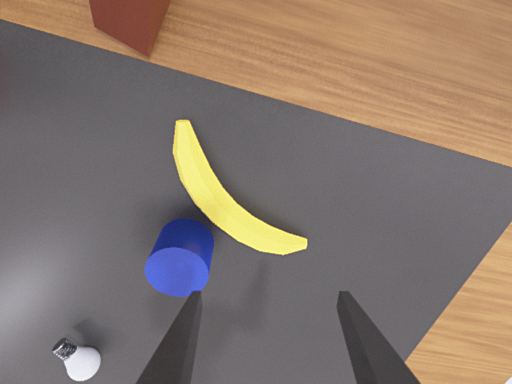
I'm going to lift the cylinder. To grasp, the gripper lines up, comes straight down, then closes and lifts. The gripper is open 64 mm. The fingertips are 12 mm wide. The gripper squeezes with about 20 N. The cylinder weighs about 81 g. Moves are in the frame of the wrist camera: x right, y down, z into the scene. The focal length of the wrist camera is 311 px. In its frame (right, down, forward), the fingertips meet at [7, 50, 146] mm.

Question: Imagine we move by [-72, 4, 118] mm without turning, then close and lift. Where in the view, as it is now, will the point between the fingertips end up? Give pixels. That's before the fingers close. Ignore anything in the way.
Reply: [179, 255]

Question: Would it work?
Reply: Yes.

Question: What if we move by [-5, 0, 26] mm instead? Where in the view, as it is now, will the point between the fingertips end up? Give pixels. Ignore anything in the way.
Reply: [258, 282]

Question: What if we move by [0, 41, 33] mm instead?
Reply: [267, 349]

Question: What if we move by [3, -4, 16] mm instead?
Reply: [274, 280]

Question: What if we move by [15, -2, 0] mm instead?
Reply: [302, 293]

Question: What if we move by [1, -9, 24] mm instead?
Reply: [270, 266]

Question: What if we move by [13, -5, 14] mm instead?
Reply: [294, 279]

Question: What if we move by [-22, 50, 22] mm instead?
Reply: [228, 376]

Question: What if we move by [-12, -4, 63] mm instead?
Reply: [247, 261]
